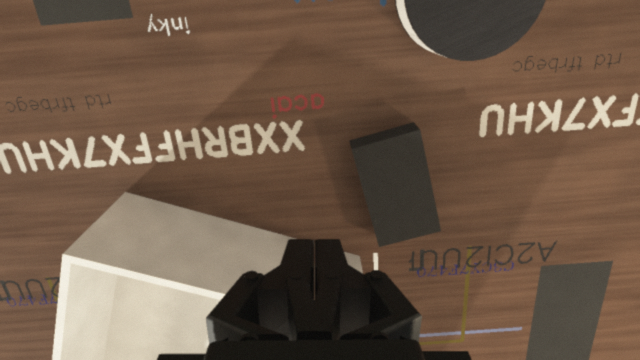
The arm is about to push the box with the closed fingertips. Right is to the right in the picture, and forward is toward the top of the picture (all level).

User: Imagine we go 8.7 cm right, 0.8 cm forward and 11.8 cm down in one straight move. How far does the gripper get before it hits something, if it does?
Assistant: All the way
